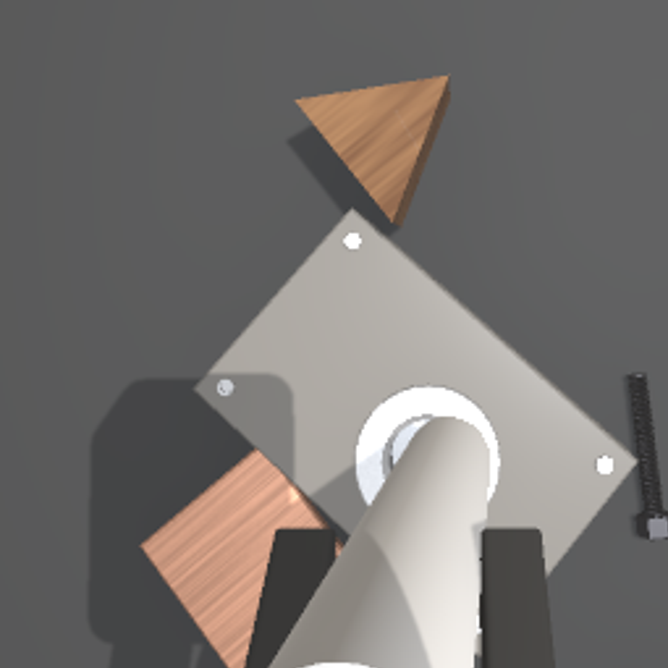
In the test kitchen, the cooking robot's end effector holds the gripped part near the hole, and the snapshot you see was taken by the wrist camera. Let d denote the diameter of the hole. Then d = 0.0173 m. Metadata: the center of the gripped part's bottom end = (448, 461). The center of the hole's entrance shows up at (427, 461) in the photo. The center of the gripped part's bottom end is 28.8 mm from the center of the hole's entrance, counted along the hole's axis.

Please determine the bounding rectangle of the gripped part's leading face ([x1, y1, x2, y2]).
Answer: [405, 416, 491, 507]
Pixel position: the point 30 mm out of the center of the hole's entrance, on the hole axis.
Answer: (422, 492)
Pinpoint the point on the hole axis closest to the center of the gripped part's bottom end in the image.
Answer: (422, 490)
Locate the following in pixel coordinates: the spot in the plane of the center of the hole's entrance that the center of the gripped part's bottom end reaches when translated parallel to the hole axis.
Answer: (449, 436)
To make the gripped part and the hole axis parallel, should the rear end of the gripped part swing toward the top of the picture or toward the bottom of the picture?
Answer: down
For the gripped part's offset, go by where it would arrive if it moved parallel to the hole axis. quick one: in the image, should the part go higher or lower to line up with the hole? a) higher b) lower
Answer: b
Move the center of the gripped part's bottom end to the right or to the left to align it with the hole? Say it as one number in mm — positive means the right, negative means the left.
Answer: -5
